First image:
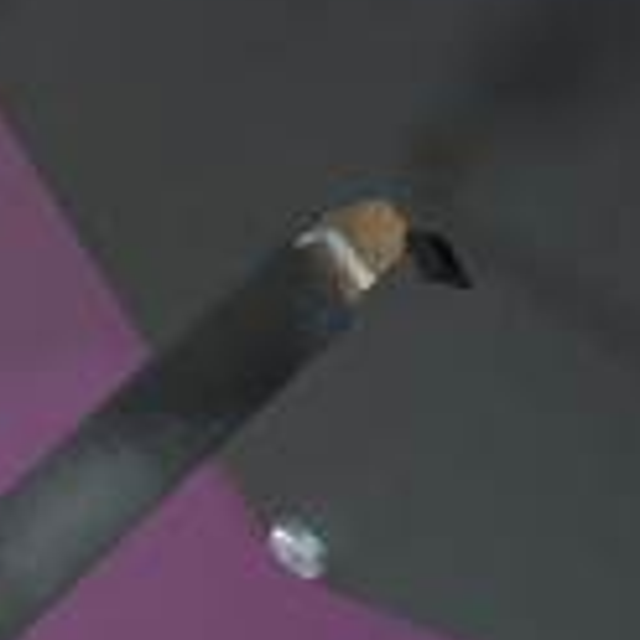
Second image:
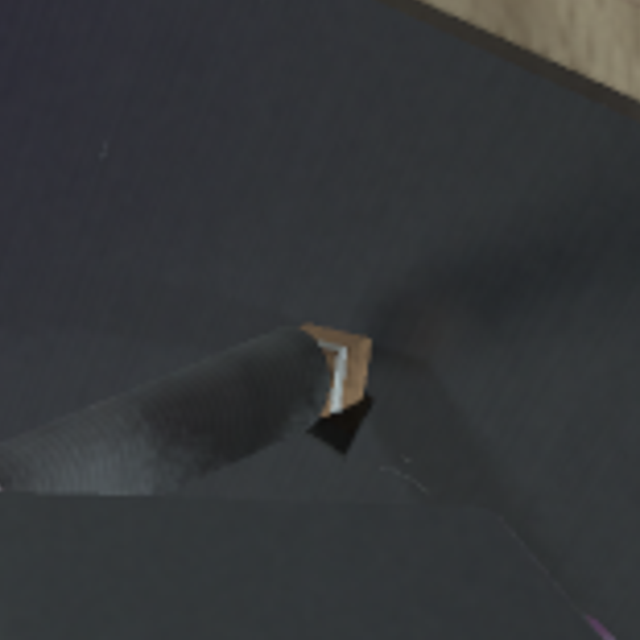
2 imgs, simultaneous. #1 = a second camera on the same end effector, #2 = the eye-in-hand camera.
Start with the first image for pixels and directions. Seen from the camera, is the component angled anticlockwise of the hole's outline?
Yes
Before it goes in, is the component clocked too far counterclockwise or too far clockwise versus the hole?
counterclockwise
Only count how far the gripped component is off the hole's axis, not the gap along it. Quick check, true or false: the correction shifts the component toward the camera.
False
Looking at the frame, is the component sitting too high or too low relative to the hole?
Too high
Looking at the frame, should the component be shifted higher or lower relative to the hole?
Lower
